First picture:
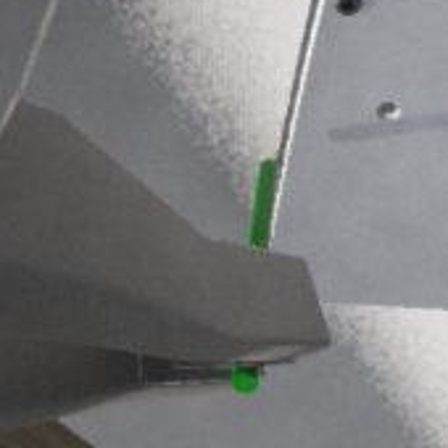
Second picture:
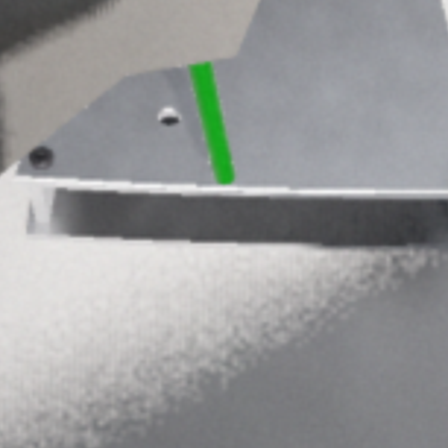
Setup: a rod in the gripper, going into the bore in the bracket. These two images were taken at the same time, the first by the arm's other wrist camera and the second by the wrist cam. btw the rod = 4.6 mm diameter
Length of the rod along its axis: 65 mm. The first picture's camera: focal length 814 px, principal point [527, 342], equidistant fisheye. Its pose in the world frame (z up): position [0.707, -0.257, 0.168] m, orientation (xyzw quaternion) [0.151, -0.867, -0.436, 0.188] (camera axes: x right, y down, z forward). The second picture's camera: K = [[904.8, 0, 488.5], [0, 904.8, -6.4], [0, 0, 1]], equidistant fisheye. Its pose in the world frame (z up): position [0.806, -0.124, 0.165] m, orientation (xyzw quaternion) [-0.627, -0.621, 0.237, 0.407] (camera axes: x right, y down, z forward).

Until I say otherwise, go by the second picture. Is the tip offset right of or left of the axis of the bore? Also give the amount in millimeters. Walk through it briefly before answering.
Tip at [225, 176], bore at [169, 116]
Gap along the axis ≈ 8.9 mm
Pushed straight in, it lands at [224, 205]
Its miss has a component of 54.0 px right
Scale that way ≈ 4.59 px/mm
Offset = 54.0 / 4.59 = 11.8 mm
=> Right, 11.8 mm
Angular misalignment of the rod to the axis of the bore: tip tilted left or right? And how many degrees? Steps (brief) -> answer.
Tip at [225, 176]
20 mm back along its center line: [209, 109]
If it were straight, that would be at [226, 103]
The difference has a component of 17.1 px left
At about 5.39 px/mm, that's 17.1 / 5.39 = 3.2 mm
Its tail end leans asin(3.2 / 20) = 9° that way, so its tip points right
=> Right, 9°
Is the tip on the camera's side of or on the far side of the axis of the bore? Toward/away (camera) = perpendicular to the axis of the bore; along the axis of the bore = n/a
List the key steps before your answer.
The second picture: tip at [225, 176], bore at [169, 116]
The first picture: tip at [269, 167], bore at [388, 111]
Let g be the gap along the axis, d the offset away from the second picture's camera, and s the offset to the right in the second picture
s ≈ 11.8 mm
In the second picture it looks -12.0 mm out along the axis: 0.72 g + 0.7 d - 0.03 s = -12.0
In the first picture it looks -28.2 mm across the axis (right is positive): 0.96 d - 0.29 s = -28.2
Solving: g = 8.9 mm, d = -25.8 mm
=> Camera's side
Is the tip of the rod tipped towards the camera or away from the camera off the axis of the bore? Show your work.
Tip at [225, 176]
20 mm back along its center line: [209, 109]
If it were straight, that would be at [226, 103]
The difference has a component of 5.5 px towards the camera
At about 3.76 px/mm, that's 5.5 / 3.76 = 1.5 mm
Its tail end leans asin(1.5 / 20) = 4° that way, so its tip points away from the camera
=> Away
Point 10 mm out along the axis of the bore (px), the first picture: [391, 139]
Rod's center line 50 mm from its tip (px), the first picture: [250, 320]
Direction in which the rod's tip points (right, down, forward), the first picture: [-0.17, -0.71, 0.69]
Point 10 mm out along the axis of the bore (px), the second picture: [168, 83]
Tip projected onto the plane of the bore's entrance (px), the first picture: [270, 141]
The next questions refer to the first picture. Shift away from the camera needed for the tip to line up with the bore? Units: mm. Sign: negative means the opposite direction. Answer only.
-7.0
